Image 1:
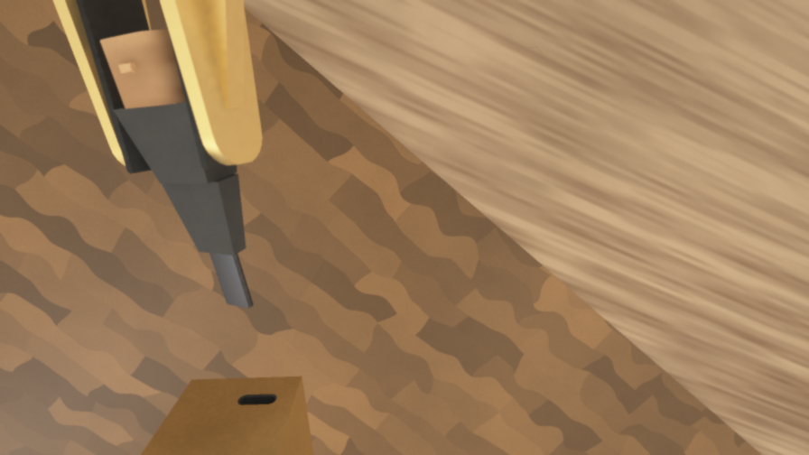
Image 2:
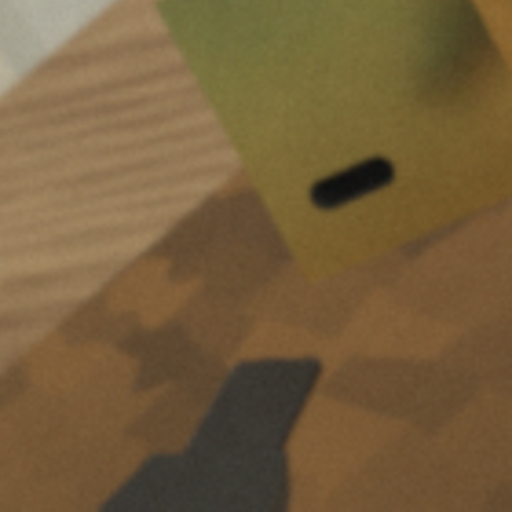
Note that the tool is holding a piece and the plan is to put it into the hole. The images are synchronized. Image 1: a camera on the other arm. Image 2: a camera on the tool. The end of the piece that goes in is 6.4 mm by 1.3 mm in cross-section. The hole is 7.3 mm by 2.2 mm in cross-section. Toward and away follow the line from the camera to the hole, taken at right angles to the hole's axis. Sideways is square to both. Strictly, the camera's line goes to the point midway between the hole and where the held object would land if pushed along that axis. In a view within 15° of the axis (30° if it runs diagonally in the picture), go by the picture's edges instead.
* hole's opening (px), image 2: x=352, y=183
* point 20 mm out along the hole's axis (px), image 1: x=240, y=317
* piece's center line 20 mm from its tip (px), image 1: x=208, y=208
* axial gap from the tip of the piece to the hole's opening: 0.021 m
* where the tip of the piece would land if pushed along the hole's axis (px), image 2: x=374, y=205
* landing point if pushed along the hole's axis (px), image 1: x=257, y=390
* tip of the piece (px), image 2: x=279, y=366
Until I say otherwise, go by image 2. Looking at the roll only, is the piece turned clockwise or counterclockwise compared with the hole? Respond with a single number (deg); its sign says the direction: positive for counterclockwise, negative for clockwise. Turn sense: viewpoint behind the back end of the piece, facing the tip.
-23
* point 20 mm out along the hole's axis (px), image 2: x=260, y=329
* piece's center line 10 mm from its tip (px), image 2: x=230, y=456
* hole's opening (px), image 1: x=257, y=399
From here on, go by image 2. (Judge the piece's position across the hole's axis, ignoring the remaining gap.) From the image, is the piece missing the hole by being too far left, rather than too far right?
No
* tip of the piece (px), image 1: x=240, y=304
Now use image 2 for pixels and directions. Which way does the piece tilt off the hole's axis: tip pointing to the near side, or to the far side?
far side
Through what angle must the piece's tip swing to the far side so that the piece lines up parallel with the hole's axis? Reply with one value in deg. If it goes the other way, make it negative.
-5
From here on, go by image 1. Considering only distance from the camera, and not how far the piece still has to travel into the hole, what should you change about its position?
Move it closer to the camera
